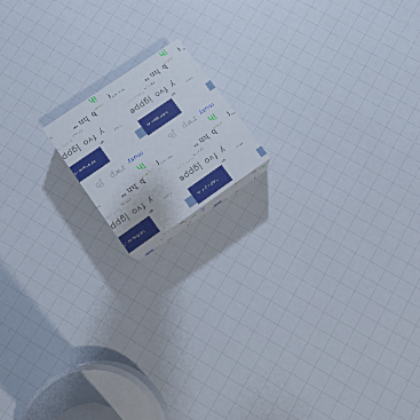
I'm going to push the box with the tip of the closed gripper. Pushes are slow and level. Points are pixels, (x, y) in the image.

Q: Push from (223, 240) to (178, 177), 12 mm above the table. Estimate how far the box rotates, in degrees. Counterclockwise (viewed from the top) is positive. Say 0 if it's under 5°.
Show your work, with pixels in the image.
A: In the image, it goes mostly up.
The center of mass is at (158, 149).
The push's line passes through the center of mass.
Pushing up, through the center of mass, slides it with almost no turn.
Answer: 0
